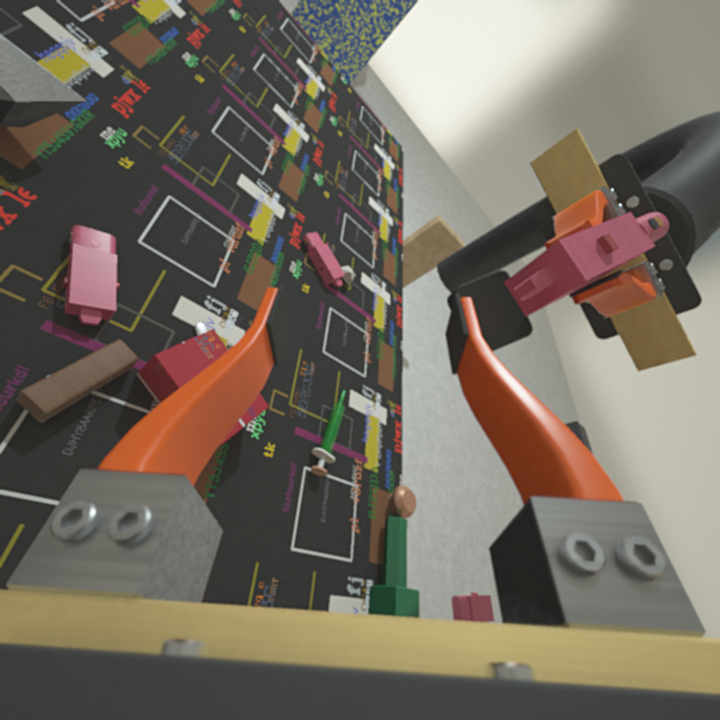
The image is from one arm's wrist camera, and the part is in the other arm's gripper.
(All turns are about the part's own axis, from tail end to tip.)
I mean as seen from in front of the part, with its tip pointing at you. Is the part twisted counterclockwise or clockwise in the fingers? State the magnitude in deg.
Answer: counterclockwise, 6.9°
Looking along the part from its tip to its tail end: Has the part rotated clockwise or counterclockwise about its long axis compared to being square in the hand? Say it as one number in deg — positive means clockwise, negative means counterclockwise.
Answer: -6.9
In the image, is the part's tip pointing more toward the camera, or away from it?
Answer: toward
